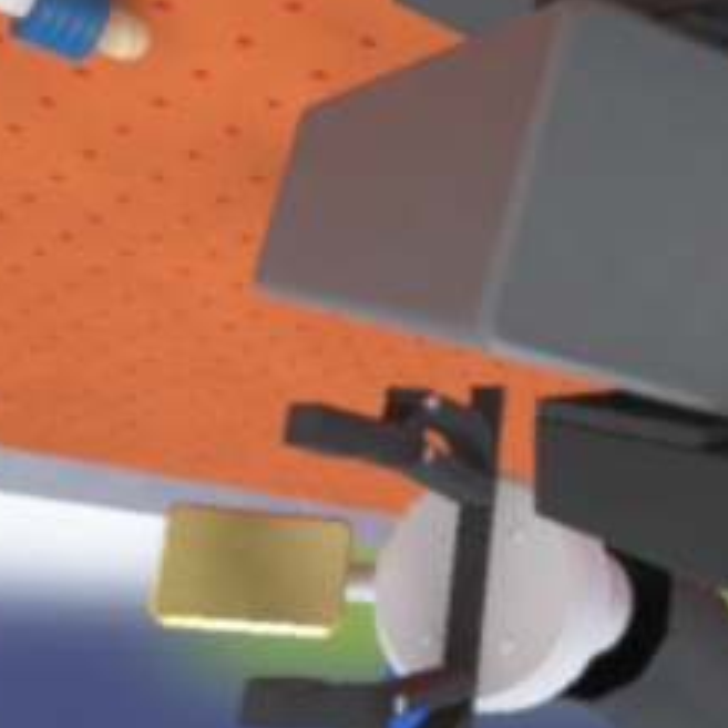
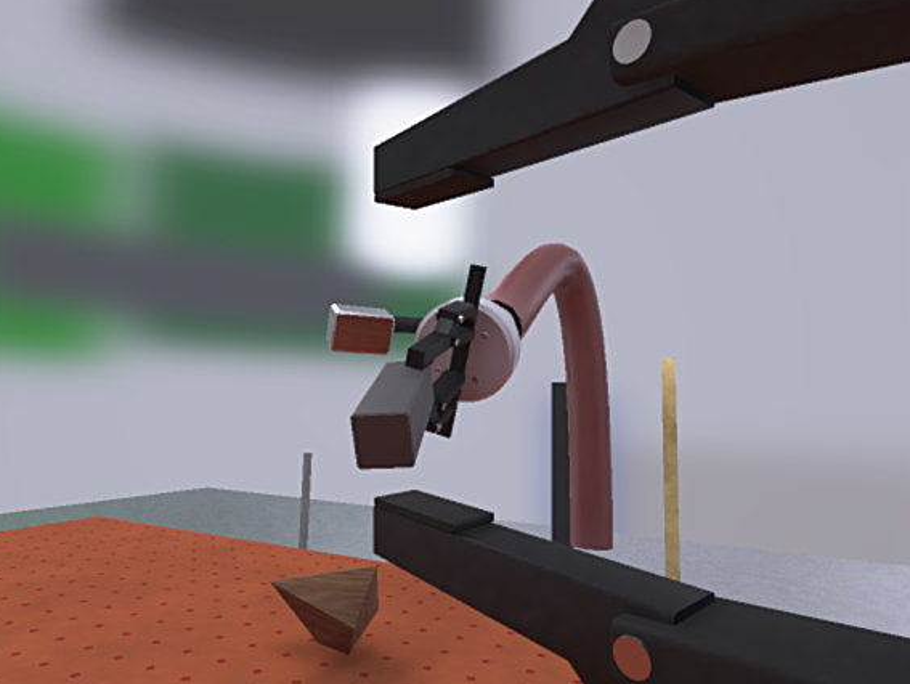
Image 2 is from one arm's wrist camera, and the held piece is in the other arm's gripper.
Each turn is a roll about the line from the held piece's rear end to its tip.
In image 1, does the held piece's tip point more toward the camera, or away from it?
Away
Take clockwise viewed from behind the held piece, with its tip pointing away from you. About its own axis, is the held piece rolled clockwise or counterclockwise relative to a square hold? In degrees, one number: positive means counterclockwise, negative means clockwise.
-16
